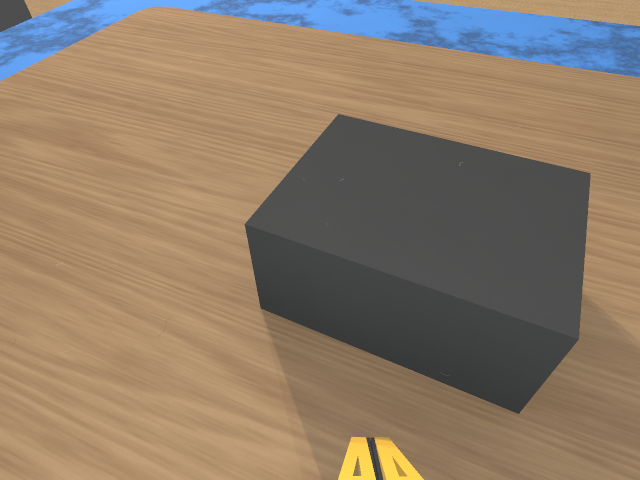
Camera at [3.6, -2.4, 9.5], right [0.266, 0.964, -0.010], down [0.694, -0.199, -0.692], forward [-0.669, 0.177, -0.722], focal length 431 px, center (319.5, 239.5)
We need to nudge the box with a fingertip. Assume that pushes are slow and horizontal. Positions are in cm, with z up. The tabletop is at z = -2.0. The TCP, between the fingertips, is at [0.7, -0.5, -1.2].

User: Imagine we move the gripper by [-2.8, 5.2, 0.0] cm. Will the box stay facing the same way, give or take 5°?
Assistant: No

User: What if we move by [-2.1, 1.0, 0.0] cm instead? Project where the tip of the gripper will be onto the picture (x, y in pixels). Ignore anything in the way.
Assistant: [377, 366]

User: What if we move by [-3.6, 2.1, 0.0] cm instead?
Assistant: [393, 311]

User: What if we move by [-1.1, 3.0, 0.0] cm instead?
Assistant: [462, 379]

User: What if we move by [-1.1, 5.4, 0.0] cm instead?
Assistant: [544, 356]
